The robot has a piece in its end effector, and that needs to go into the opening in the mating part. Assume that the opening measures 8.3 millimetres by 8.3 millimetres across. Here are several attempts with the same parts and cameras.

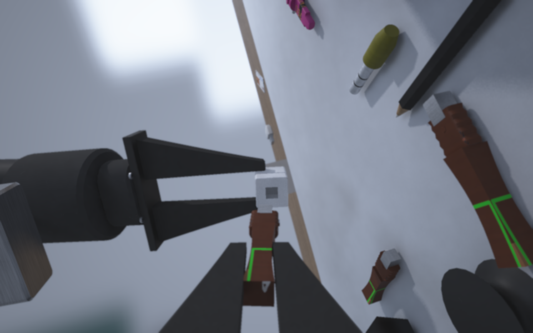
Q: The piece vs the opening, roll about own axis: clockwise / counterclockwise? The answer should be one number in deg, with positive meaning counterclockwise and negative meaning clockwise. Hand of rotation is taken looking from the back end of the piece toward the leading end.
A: -2.4
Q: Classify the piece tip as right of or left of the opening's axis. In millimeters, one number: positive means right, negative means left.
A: -4.9
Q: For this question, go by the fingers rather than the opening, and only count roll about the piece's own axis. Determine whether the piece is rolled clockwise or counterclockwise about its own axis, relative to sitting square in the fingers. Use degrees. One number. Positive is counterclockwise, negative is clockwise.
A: 0.0
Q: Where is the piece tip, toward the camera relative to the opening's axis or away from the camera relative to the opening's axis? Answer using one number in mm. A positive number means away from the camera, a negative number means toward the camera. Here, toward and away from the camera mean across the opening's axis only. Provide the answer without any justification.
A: -3.0
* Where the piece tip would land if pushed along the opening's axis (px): (264, 189)

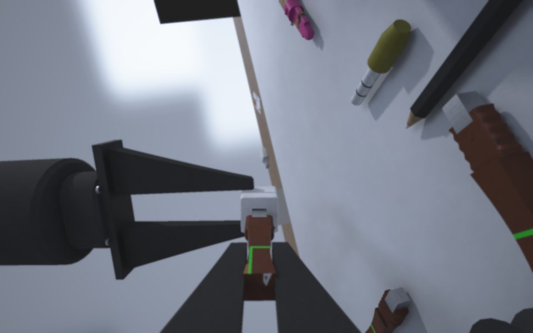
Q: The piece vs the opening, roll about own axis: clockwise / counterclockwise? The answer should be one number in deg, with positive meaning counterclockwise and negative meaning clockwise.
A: 0.0
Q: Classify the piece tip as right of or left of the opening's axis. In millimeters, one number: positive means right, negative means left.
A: 0.0
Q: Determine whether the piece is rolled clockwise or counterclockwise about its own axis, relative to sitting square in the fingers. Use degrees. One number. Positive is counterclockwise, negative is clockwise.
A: 0.0
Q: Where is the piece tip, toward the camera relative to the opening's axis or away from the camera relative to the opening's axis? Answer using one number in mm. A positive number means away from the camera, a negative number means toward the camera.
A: 0.0
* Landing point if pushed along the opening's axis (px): (259, 215)

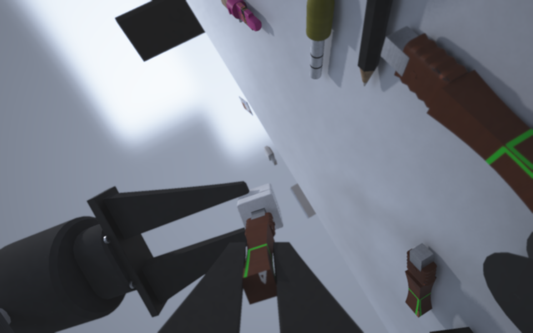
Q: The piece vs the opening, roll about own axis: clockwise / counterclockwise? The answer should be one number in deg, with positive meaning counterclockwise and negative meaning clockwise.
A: 0.0
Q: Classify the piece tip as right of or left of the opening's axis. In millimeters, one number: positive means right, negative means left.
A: 0.1
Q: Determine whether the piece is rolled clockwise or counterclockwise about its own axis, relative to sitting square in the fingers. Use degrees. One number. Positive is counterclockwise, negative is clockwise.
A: 18.8
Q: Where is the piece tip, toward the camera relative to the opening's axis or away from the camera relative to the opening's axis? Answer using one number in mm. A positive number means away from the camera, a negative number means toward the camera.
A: 0.0
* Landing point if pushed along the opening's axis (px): (260, 216)

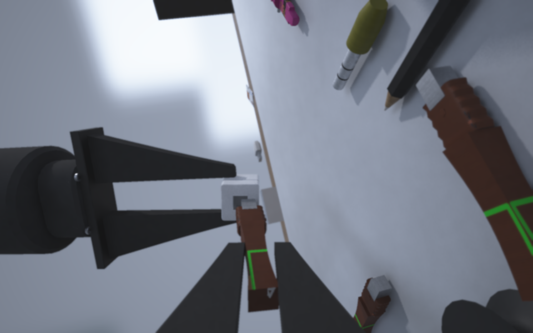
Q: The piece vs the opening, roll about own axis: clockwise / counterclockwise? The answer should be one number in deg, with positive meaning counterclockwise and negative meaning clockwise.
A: 0.0
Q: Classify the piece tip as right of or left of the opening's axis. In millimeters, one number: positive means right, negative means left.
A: 4.6
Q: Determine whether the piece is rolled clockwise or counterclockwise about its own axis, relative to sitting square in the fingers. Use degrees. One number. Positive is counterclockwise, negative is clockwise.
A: -0.6
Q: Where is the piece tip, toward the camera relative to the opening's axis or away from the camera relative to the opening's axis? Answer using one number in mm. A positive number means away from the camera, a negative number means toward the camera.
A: 0.1
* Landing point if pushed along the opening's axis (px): (248, 204)

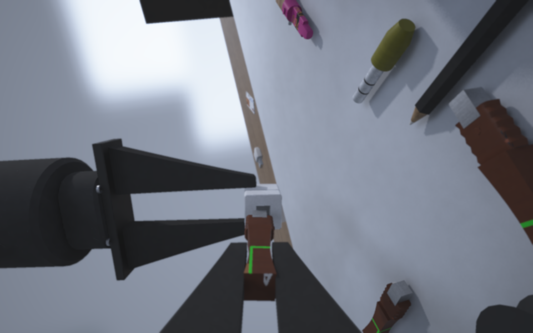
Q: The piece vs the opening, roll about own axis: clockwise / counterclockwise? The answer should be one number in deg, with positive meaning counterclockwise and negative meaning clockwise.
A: -2.2
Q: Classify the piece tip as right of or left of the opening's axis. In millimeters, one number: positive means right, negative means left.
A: -2.5
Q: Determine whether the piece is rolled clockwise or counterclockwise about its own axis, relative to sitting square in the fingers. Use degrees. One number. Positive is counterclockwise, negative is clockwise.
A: -2.2
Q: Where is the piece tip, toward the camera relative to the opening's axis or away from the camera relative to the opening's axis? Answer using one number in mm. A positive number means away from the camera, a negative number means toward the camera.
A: 0.9
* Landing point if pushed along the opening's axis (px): (259, 214)

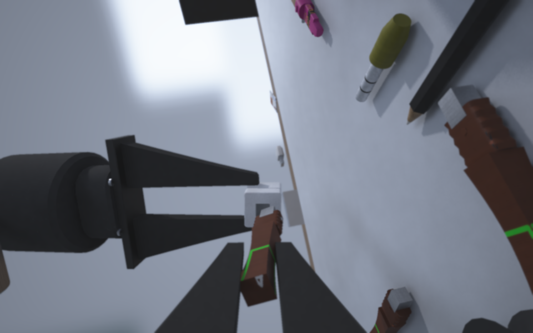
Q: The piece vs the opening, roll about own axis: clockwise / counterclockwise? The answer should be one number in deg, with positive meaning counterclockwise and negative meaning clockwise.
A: 20.9
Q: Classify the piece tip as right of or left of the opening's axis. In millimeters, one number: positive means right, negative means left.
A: 4.5
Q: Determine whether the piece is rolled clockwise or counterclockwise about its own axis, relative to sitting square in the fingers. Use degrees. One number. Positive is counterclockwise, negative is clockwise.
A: 21.1
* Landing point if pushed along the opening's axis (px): (270, 210)

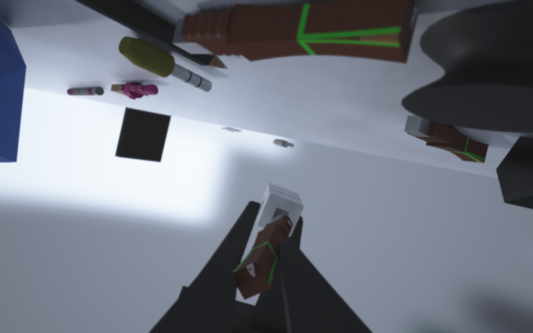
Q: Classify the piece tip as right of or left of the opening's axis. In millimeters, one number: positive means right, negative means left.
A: 0.0
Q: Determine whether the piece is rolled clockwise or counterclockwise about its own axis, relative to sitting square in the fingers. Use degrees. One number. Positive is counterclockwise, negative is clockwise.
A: 30.1
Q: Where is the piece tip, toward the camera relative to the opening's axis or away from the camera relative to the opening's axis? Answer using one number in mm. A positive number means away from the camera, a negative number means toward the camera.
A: 1.3
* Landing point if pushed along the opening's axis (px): (280, 218)

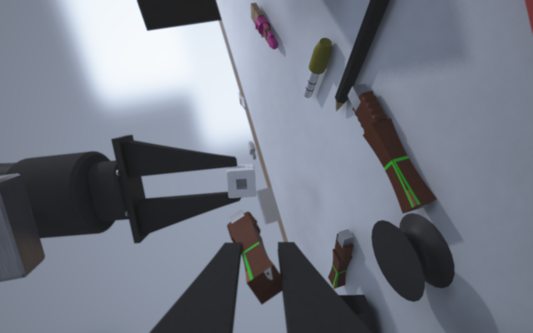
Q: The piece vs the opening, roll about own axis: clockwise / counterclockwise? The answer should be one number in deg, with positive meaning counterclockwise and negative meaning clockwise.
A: 26.8
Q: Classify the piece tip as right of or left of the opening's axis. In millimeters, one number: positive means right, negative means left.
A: 0.2
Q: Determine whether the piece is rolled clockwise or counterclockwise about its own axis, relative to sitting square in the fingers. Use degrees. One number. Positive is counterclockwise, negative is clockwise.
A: 29.9
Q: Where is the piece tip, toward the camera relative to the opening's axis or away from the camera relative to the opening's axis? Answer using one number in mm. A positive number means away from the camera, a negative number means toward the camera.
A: 2.0
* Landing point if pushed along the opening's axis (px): (241, 186)
